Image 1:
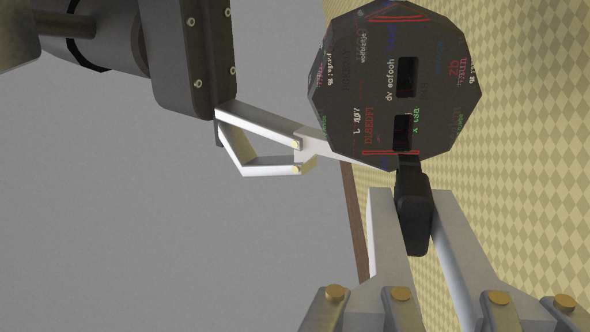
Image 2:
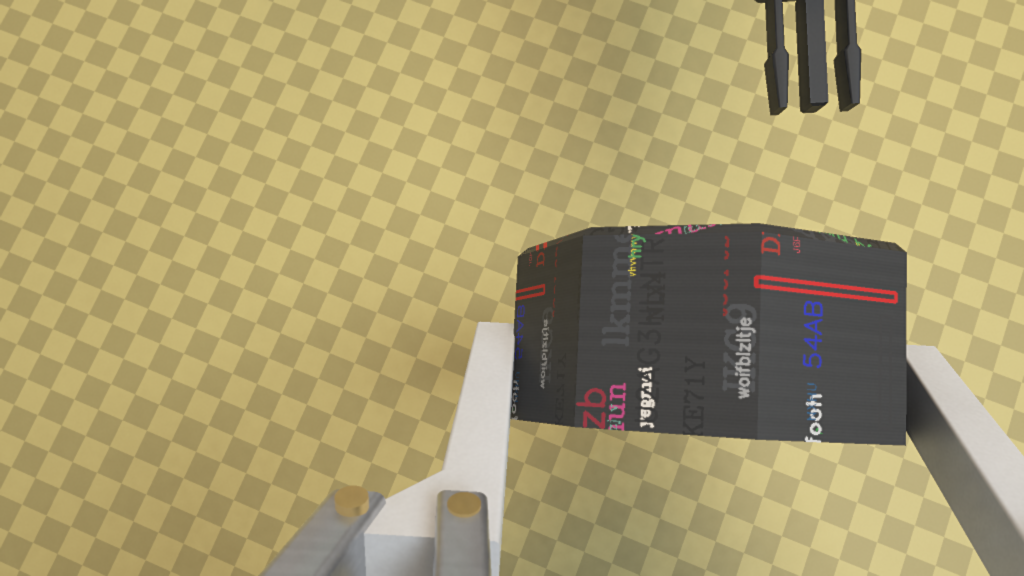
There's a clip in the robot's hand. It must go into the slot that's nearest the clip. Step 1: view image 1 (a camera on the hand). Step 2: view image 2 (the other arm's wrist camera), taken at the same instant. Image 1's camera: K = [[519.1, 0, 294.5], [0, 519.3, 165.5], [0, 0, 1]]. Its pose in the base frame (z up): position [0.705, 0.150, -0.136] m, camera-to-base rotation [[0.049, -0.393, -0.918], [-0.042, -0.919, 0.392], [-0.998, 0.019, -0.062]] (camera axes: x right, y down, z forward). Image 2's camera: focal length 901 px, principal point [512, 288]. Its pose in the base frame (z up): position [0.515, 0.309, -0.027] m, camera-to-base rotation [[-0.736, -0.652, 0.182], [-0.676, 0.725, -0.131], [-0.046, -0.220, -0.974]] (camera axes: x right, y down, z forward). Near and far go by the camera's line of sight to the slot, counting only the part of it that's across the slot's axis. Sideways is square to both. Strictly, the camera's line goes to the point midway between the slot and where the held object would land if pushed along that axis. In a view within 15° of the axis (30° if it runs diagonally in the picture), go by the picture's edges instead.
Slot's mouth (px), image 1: [403, 133]
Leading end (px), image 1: [406, 172]
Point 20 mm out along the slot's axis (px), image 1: [410, 154]
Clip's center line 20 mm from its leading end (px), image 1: [409, 195]
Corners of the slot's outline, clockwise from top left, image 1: [394, 114], [414, 114], [411, 151], [392, 151]
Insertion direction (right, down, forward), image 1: [0.04, -0.46, 0.88]
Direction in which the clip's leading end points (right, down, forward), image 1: [0.15, -0.38, 0.92]
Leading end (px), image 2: [814, 109]
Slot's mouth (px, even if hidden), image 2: [791, 265]
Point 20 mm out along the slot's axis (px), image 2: [793, 163]
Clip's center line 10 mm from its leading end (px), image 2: [811, 57]
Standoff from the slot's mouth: 30 mm
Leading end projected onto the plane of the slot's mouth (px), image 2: [811, 264]
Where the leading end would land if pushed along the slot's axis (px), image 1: [395, 139]

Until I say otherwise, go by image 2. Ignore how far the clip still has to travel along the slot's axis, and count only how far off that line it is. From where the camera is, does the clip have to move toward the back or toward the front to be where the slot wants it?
back

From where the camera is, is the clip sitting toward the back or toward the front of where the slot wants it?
front

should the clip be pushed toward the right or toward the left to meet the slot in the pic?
toward the left

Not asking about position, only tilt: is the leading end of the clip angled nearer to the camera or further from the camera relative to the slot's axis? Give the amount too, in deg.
7 deg further

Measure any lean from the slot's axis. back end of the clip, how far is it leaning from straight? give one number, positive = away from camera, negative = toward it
-7°

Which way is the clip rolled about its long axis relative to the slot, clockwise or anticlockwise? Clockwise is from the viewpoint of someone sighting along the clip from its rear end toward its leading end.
Clockwise

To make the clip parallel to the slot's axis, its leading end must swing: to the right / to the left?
Left
